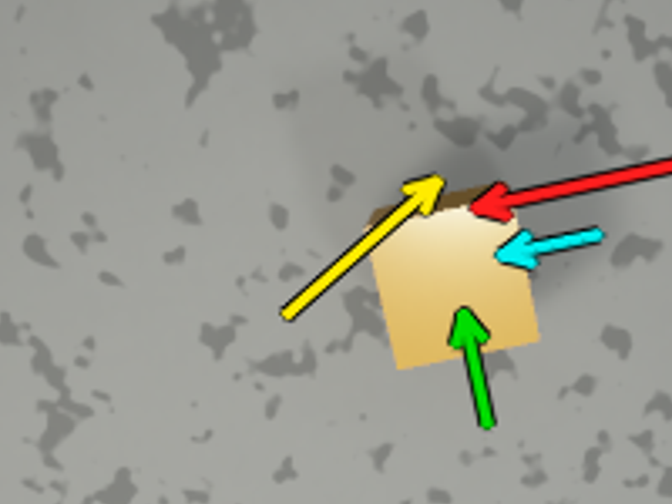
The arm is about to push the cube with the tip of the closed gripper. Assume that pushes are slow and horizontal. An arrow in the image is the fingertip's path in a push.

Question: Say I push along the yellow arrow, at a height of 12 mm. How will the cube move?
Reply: It slides, and turns clockwise by about 50° (seen from above).
